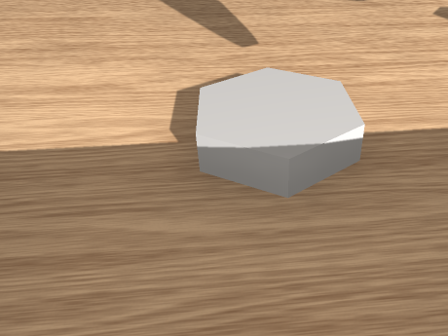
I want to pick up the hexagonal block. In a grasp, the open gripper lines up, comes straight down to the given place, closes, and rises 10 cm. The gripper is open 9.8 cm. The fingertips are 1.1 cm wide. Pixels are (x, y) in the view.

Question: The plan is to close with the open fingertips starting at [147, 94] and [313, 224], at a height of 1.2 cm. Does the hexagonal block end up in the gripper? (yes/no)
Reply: no
